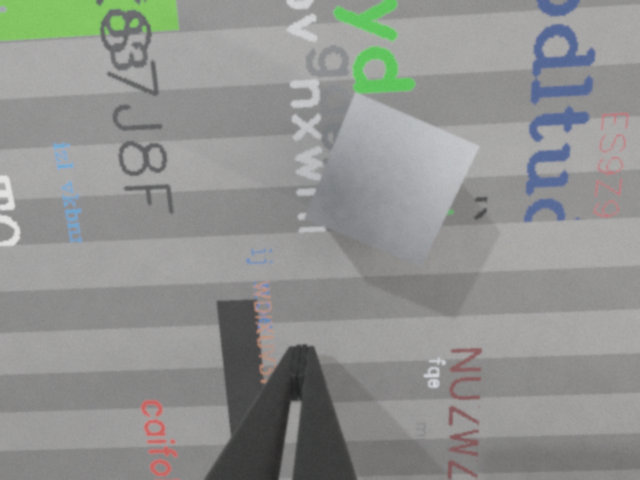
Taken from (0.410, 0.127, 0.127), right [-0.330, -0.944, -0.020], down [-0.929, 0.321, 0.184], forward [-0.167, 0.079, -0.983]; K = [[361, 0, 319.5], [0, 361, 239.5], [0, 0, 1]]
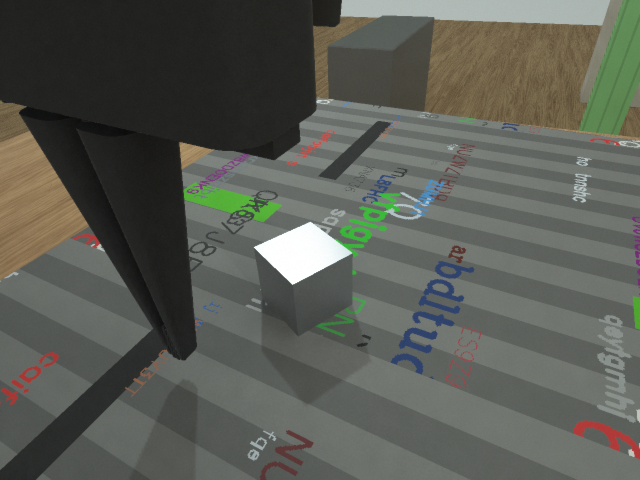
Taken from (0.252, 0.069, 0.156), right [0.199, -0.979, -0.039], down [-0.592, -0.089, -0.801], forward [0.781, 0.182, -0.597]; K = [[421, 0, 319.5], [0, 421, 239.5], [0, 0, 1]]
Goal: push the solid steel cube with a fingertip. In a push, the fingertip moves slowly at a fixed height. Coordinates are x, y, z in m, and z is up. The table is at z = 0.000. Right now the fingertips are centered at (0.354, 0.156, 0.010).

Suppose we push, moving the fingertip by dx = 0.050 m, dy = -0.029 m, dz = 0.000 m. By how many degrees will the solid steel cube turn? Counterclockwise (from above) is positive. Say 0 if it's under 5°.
-23

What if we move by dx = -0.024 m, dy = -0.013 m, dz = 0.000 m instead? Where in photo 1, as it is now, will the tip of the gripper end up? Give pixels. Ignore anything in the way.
(358, 403)

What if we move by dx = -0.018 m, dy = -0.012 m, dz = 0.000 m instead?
(352, 390)
